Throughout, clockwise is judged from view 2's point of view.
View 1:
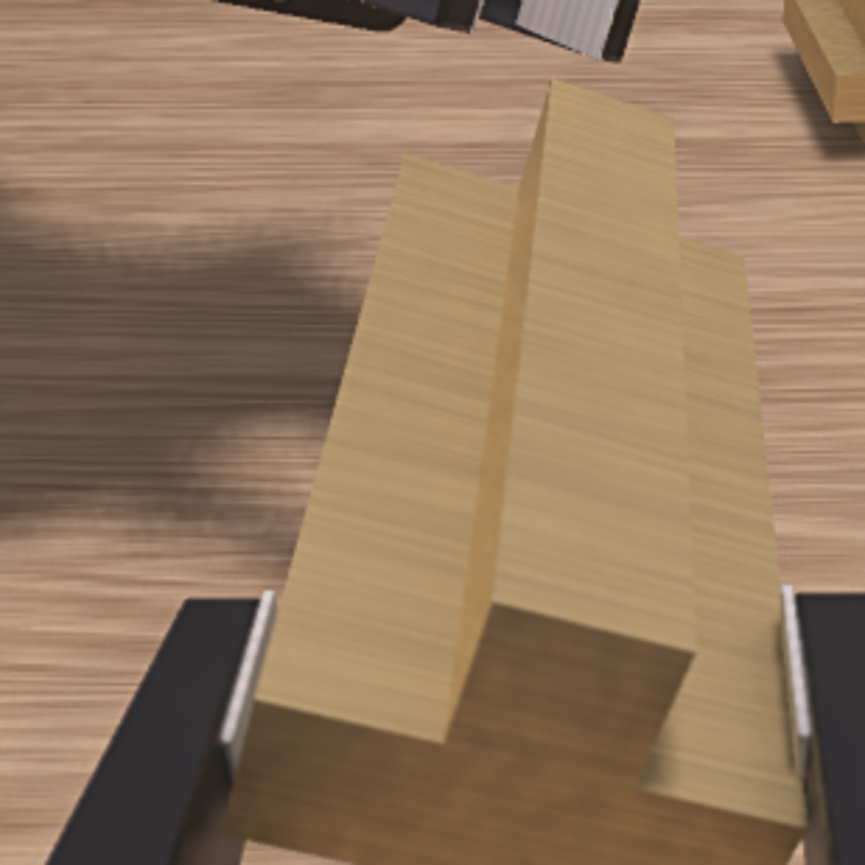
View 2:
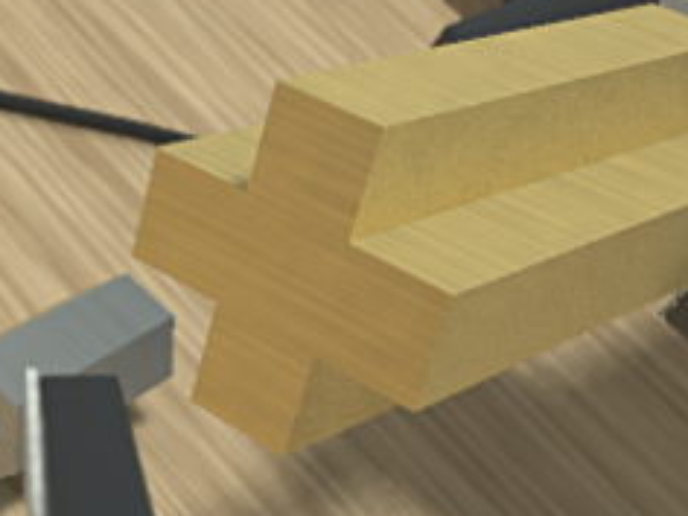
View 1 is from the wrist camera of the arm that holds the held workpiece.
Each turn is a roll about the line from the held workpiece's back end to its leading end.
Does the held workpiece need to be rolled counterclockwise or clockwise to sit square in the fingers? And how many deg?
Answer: clockwise, 19 degrees

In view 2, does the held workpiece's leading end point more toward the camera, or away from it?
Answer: toward

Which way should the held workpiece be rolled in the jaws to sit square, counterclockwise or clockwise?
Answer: clockwise

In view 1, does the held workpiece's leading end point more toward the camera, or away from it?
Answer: away
